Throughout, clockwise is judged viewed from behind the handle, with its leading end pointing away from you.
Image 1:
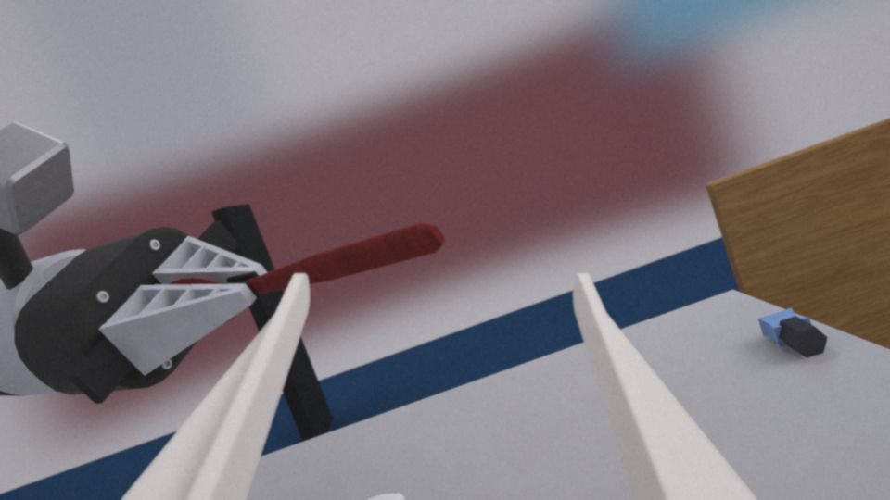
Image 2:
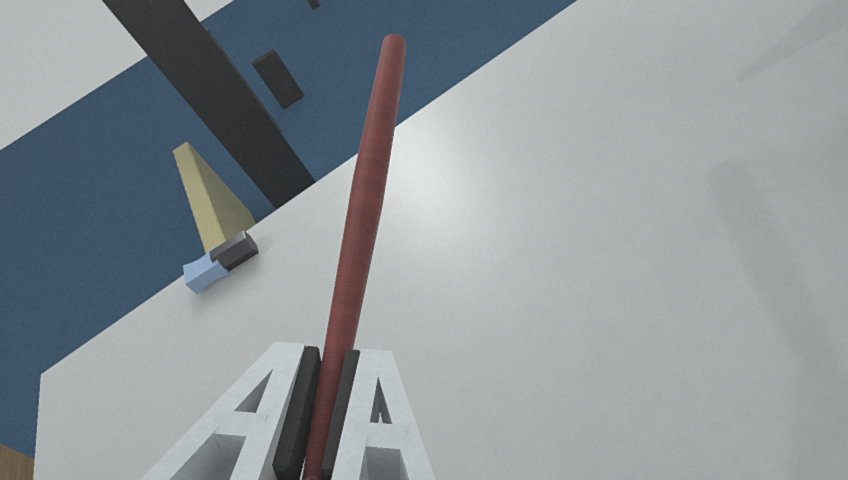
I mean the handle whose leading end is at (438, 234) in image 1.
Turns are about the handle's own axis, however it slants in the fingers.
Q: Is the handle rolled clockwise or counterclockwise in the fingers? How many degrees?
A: 5.2° clockwise
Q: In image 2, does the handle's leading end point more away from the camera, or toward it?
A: Away
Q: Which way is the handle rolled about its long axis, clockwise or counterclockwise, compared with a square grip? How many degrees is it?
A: 5.2° clockwise
